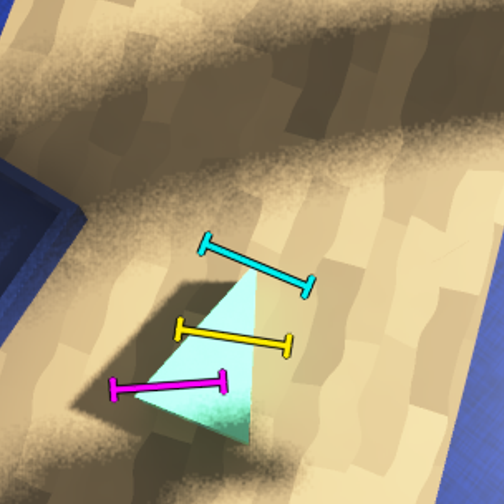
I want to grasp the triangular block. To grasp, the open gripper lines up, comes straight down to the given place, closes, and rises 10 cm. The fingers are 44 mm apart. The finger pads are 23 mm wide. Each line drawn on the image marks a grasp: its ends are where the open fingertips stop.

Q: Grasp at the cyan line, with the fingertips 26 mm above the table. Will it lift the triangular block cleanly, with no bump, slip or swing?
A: Yes
